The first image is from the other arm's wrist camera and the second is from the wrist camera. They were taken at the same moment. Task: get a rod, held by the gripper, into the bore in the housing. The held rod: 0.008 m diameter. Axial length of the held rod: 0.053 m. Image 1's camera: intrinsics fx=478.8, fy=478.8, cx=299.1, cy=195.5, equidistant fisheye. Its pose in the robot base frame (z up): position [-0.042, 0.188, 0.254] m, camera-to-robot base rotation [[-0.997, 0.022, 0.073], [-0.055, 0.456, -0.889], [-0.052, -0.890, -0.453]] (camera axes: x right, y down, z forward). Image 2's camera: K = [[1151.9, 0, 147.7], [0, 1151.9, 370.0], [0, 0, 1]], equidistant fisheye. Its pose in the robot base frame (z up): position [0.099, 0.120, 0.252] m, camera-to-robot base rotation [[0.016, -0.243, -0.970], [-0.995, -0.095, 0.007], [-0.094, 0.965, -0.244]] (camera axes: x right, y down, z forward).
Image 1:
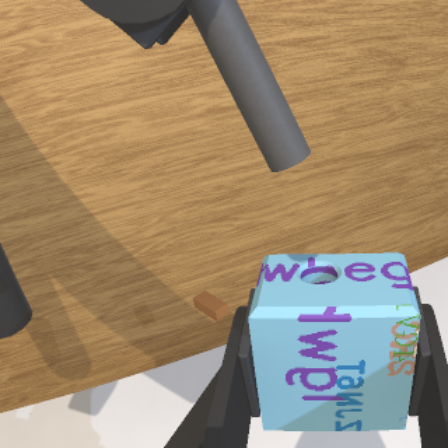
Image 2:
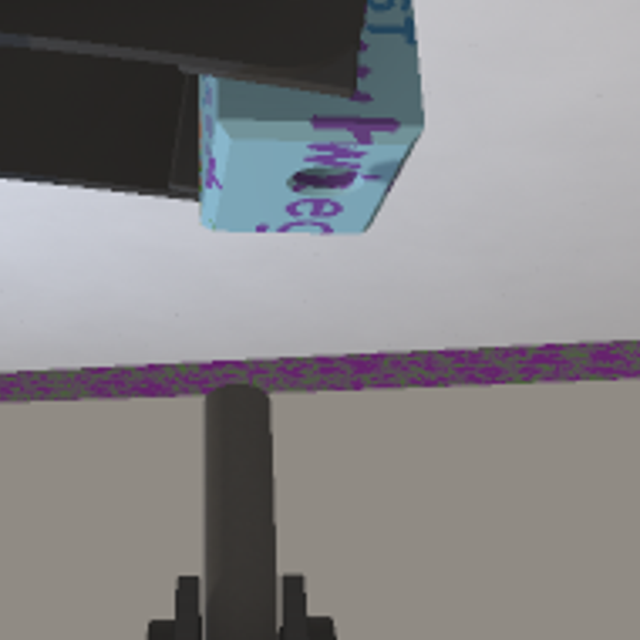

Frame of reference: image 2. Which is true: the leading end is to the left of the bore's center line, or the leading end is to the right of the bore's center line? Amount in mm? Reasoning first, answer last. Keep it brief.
Leading end at x=237, y=403, bore at x=325, y=182
Gap along the axis ≈ 30.6 mm
Pushed straight in, it lands at x=233, y=167
Its miss has a component of 91.4 px to the left
Scale that way ≈ 7.73 px/mm
Offset = 91.4 / 7.73 = 11.8 mm
So: Left, 11.8 mm

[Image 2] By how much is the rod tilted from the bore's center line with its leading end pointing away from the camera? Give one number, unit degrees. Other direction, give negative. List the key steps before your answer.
If it were straight, the rod would be seen about 78° from end-on
It's seen about 55° from end-on
Its back end leans 78 - 55 = 23° nearer to the camera, so its leading end points further from the camera
So: 23

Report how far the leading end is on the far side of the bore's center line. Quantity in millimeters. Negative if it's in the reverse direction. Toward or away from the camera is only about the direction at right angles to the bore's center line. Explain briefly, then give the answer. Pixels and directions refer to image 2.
Image 2: leading end at x=237, y=403, bore at x=325, y=182
Image 1: leading end at x=290, y=160, bore at x=318, y=272
Let g be the gap along the axis, d the offset away from image 2's camera, and s the offset to the right in image 2
s ≈ -11.8 mm
In image 2 it looks 25.7 mm out along the axis: 0.92 g + 0.39 d + 0.02 s = 25.7
In image 1 it looks -4.4 mm across the axis (right is positive): 0.99 d - 0.1 s = -4.4
Solving: g = 30.6 mm, d = -5.6 mm
So: -5.6
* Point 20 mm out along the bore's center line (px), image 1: x=316, y=189
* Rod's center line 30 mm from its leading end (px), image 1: x=213, y=7
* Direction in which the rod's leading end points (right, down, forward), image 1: [0.42, 0.84, 0.34]
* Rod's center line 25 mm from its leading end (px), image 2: x=240, y=593
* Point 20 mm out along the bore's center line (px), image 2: x=331, y=328
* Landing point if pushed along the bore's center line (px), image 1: x=298, y=303

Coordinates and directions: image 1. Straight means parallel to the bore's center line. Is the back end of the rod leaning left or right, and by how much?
Left, 23°

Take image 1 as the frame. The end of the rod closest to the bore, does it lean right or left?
It leans right.
